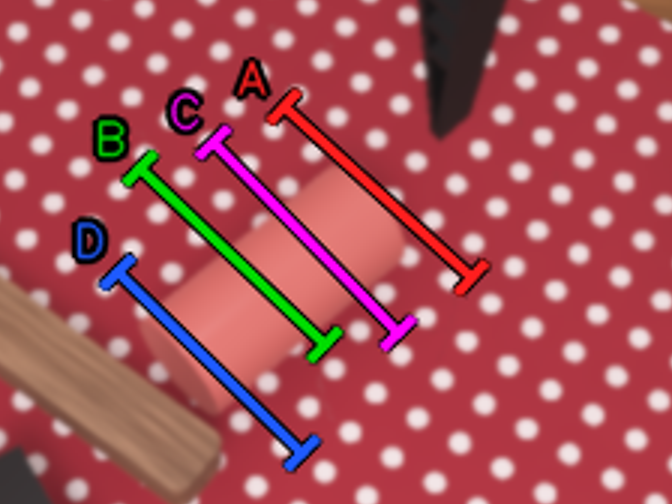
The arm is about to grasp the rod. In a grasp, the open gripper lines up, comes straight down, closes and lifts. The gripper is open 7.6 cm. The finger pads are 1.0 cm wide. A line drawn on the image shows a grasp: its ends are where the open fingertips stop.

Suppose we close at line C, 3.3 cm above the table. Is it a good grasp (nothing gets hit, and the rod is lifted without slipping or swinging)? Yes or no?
No
